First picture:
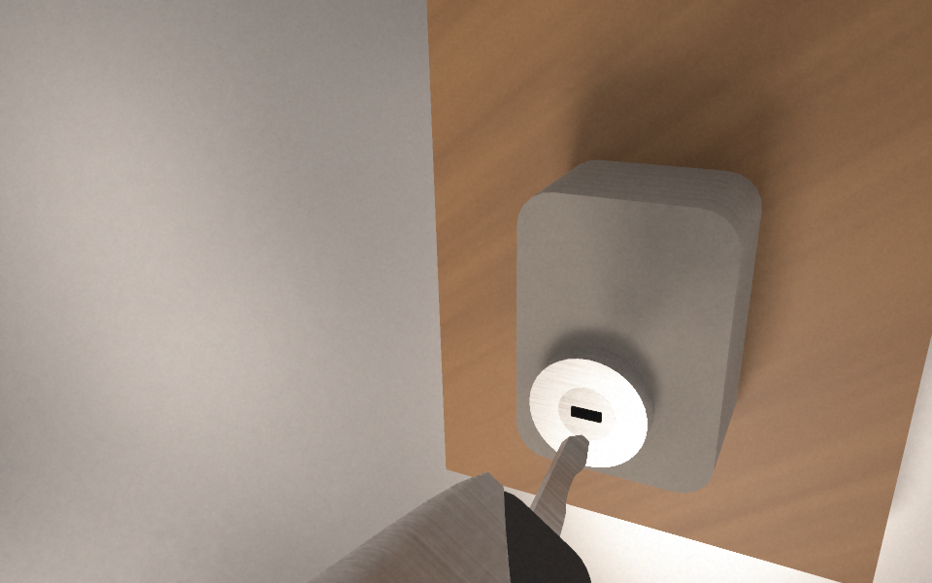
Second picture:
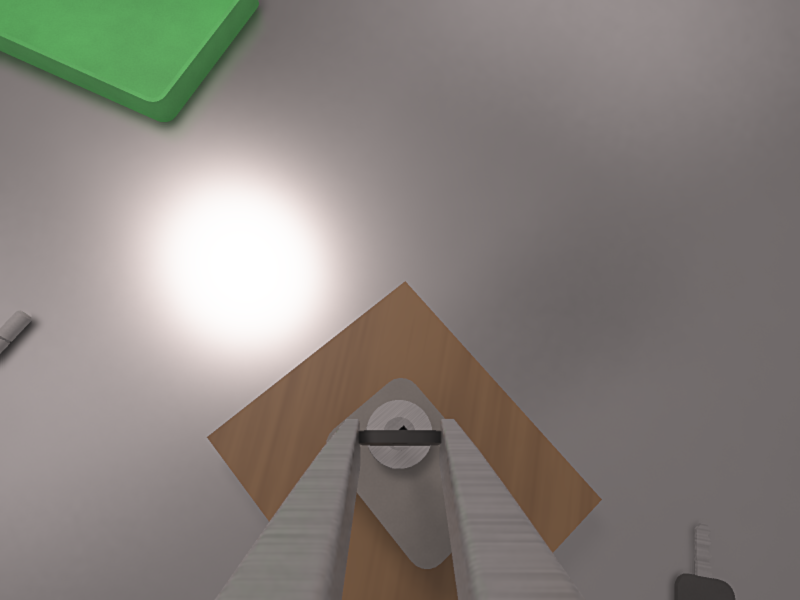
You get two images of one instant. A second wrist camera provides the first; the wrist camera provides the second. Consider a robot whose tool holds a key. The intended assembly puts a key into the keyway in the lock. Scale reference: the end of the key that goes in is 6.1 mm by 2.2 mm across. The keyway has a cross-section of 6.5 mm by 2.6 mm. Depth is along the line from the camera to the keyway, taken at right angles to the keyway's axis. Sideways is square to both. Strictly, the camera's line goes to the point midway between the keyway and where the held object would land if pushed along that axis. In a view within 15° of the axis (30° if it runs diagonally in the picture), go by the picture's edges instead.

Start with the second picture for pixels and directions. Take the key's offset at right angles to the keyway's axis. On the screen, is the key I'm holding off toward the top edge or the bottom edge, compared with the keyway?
bottom
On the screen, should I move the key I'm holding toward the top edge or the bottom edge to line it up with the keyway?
top
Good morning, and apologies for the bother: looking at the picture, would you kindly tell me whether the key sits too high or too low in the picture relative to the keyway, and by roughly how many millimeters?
Too low, by 4.4 mm
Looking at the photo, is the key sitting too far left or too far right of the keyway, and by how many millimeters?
Too far left, 0.9 mm
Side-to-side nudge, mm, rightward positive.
0.9 mm
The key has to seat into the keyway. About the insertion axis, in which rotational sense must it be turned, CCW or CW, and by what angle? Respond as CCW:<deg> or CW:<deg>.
CCW:41
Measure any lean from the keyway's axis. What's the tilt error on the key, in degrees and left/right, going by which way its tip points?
5° right
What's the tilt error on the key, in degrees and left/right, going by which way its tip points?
5° right
